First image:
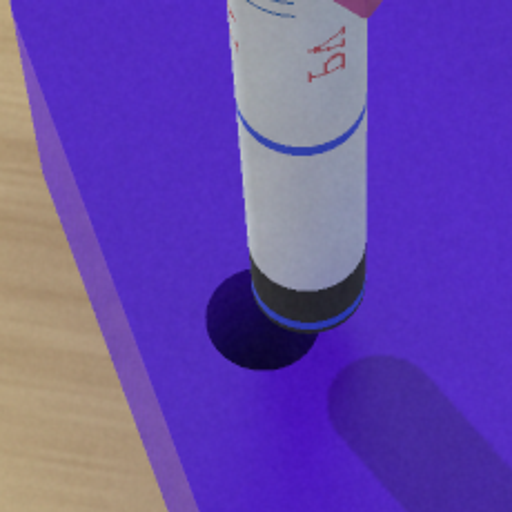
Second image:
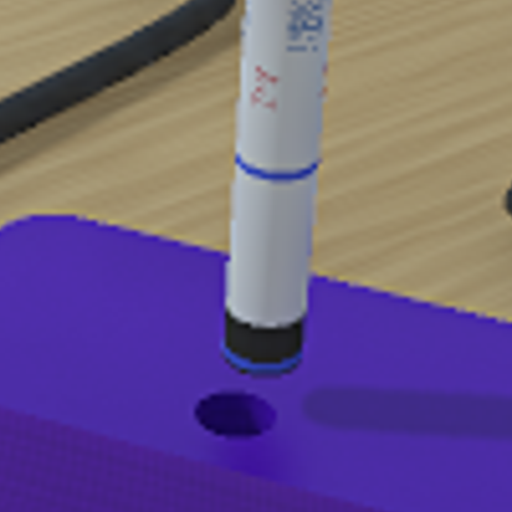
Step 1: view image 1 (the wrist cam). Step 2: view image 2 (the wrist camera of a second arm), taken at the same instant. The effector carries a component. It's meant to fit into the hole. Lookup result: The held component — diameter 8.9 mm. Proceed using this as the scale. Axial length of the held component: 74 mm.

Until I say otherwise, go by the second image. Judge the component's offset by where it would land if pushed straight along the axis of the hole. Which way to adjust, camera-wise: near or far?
Near.
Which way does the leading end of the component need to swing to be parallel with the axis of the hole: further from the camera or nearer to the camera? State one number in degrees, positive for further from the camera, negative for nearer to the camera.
-1
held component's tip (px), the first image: [308, 281]
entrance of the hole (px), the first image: [263, 318]
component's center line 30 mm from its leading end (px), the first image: [299, 54]
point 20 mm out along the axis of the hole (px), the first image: [259, 184]
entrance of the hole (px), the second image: [235, 414]
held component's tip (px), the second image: [262, 354]
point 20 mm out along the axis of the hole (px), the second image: [248, 262]
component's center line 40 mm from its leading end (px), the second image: [286, 35]
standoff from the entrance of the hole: 6.6 mm
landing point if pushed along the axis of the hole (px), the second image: [258, 402]
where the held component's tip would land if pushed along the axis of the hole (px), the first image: [308, 322]
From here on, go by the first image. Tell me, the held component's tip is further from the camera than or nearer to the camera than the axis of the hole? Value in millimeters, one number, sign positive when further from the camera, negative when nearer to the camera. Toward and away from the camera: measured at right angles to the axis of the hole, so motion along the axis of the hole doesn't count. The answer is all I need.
-0.3
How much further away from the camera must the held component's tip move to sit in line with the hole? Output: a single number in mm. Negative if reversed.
0.3
